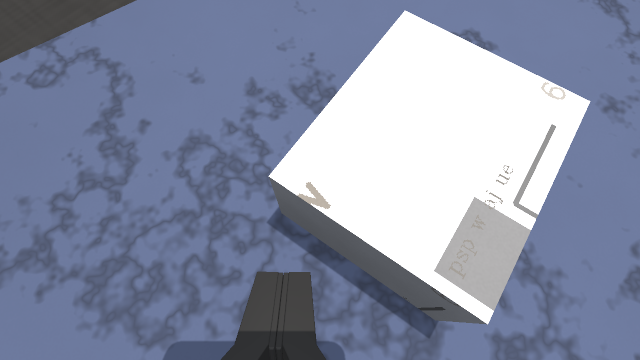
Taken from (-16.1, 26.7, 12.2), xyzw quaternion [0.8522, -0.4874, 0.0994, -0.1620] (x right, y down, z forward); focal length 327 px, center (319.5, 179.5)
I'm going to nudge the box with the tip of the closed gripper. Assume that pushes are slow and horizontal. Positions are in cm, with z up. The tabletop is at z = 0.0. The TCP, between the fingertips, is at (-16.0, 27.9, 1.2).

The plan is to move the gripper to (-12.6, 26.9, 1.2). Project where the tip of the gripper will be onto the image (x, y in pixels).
(362, 214)

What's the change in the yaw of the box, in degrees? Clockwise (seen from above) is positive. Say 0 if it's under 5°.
0
